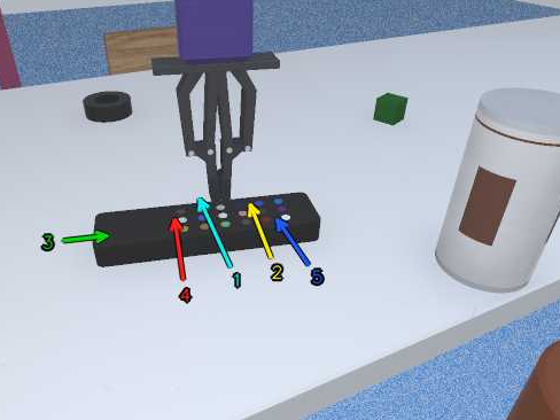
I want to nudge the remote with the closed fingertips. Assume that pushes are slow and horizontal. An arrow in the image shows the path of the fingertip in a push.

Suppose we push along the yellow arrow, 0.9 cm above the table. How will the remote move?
It slides, and turns counterclockwise by about 30° (seen from above).
